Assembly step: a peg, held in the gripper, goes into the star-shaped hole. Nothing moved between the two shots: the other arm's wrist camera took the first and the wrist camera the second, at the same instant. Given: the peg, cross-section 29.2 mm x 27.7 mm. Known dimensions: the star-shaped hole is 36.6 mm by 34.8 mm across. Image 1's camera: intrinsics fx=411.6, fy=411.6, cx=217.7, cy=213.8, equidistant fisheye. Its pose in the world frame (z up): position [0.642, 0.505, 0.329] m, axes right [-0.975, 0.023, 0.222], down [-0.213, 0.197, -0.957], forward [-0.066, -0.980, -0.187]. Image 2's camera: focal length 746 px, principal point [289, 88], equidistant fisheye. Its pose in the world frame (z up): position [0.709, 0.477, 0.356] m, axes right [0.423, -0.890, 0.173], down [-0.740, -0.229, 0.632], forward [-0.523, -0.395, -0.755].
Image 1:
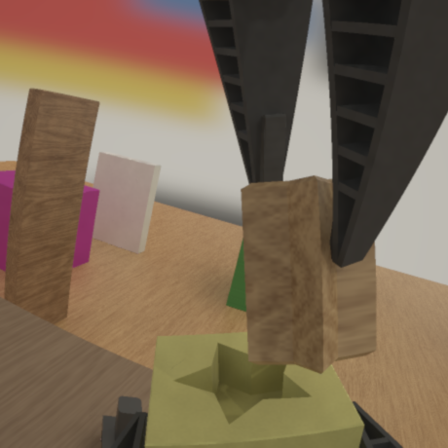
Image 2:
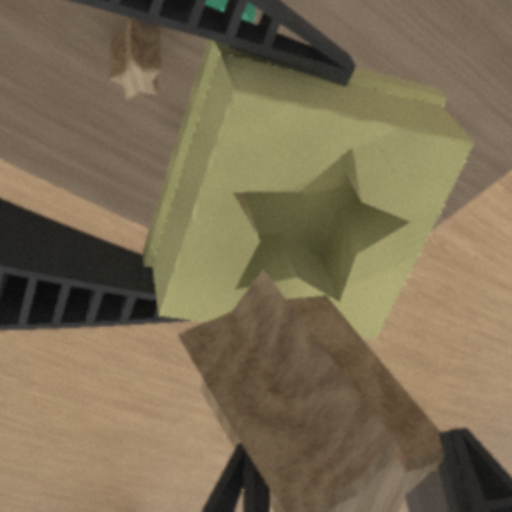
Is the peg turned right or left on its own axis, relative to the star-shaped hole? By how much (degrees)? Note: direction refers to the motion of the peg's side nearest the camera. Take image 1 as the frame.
12° right
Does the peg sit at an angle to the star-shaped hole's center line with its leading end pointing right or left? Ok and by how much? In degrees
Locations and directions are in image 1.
4° right
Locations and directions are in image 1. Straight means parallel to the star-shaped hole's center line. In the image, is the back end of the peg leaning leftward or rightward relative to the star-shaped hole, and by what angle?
Leftward, 4°
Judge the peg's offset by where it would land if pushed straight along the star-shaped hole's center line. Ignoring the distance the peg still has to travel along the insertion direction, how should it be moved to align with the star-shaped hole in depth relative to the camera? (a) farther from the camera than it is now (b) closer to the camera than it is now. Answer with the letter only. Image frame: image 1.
a
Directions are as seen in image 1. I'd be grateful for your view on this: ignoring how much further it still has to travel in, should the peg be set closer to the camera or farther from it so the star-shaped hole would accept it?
farther
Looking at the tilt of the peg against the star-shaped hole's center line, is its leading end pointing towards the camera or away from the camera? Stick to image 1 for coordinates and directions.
Towards
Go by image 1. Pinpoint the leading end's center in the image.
[310, 355]
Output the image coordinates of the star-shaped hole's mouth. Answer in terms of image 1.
[244, 376]
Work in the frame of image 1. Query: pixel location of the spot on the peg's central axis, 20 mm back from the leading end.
[308, 271]
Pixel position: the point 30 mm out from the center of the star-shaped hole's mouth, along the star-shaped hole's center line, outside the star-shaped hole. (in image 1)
[245, 274]
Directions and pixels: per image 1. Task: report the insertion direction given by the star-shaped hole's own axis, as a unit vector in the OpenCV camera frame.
[0.02, 0.97, 0.25]
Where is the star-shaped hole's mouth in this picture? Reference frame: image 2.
[315, 234]
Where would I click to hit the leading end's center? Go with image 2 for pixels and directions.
[249, 328]
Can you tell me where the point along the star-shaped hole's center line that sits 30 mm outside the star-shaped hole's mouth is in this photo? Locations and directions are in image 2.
[363, 343]
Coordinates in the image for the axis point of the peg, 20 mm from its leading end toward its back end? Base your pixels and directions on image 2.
[305, 409]
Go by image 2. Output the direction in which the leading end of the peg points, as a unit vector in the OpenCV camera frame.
[-0.49, -0.46, 0.75]
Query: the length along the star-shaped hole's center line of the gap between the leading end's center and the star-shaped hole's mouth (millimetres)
13
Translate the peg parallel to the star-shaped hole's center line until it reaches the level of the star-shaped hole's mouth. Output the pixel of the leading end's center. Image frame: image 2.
[236, 283]
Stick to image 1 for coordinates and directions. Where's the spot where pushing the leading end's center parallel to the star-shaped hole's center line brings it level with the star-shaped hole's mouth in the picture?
[306, 397]
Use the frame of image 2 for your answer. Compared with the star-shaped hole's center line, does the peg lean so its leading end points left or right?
Left
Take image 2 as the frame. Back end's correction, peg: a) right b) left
b
